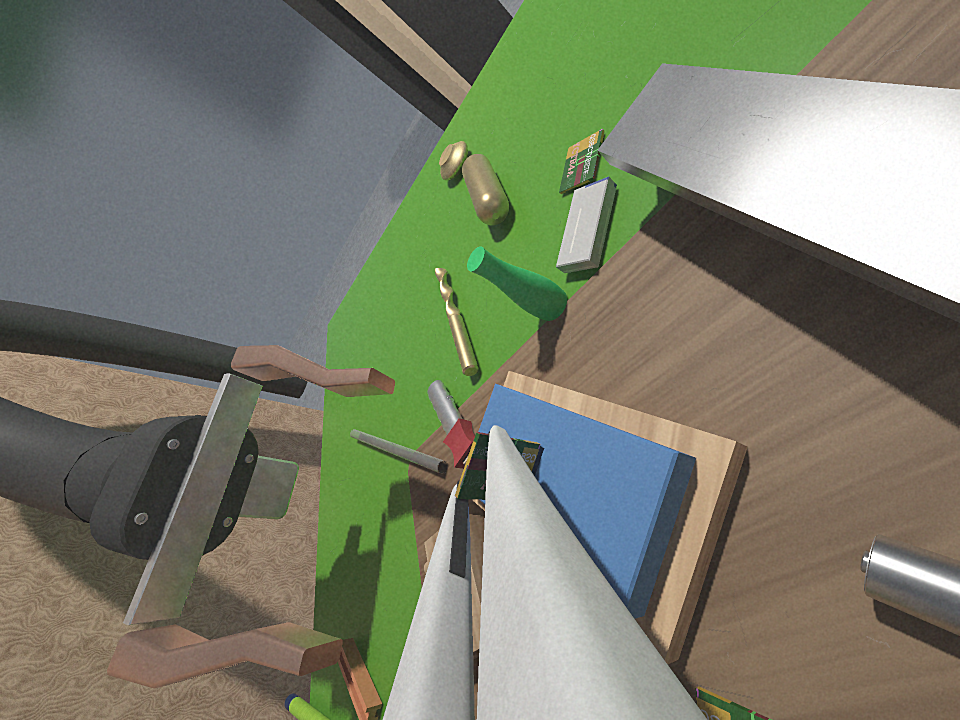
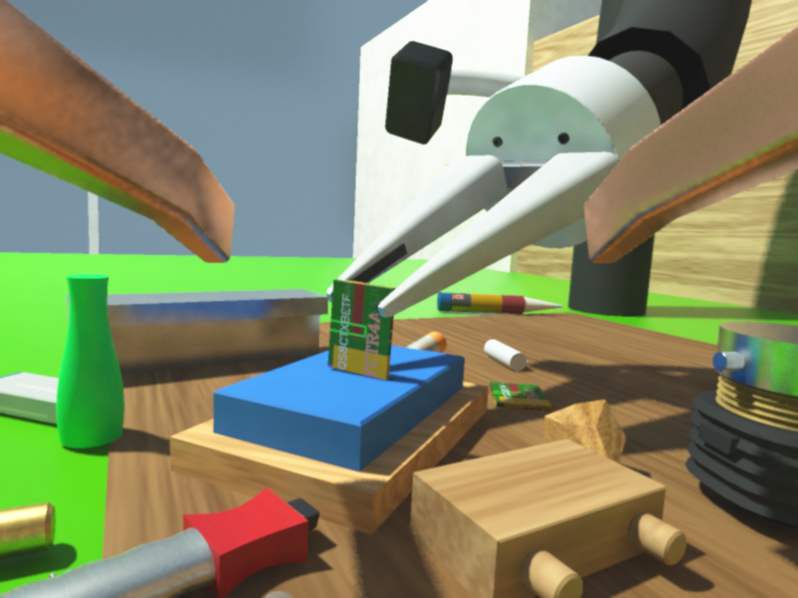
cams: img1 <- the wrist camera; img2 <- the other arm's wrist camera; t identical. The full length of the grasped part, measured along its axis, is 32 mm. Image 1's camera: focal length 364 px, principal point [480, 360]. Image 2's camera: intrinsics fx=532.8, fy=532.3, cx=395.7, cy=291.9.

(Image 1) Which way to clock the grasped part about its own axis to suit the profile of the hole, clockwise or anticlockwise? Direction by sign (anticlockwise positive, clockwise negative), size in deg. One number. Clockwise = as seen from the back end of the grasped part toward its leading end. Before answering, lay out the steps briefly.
Across its leading end, its midline runs from [519, 499] to [539, 443]
Matched to the hole, that would run from [520, 500] to [538, 443]
So it's rolled about 2° clockwise
=> 2

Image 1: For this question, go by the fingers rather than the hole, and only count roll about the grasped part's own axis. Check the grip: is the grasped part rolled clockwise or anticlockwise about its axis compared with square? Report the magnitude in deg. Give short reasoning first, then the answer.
Across its leading end, its midline runs from [519, 499] to [539, 443]
Square in the fingers, that would run from [514, 493] to [545, 448]
So it's rolled about 19° anticlockwise
=> 19° anticlockwise

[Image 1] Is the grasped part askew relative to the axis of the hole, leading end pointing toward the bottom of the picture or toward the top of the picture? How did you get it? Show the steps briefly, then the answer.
Leading end at [529, 471]
30 mm back along its center line: [471, 465]
If it were straight, that would be at [472, 462]
The difference has a component of 3.1 px toward the bottom of the picture
At about 2.95 px/mm, that's 3.1 / 2.95 = 1.1 mm
Its back end leans asin(1.1 / 30) = 2° that way, so its leading end points toward the top of the picture
=> Up

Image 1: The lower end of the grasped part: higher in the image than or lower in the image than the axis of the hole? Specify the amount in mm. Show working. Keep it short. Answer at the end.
Leading end at [529, 471], hole at [531, 476]
Gap along the axis ≈ 0.6 mm
Pushed straight in, it lands at [530, 471]
Its miss has a component of 4.3 px toward the top of the picture
Scale that way ≈ 2.6 px/mm
Offset = 4.3 / 2.6 = 1.7 mm
=> 1.7 mm higher
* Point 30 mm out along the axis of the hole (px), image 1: [474, 467]
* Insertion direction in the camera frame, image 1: [0.75, 0.29, 0.59]
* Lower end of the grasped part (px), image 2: [357, 372]
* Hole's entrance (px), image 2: [362, 374]
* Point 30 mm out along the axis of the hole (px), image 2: [365, 290]
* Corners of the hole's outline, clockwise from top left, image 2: [330, 369], [334, 367], [395, 378], [392, 380]
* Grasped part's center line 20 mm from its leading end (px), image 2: [361, 317]
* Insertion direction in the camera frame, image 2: [-0.05, 0.99, 0.12]
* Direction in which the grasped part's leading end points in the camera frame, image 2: [-0.08, 0.99, 0.14]
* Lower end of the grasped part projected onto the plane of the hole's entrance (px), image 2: [357, 374]
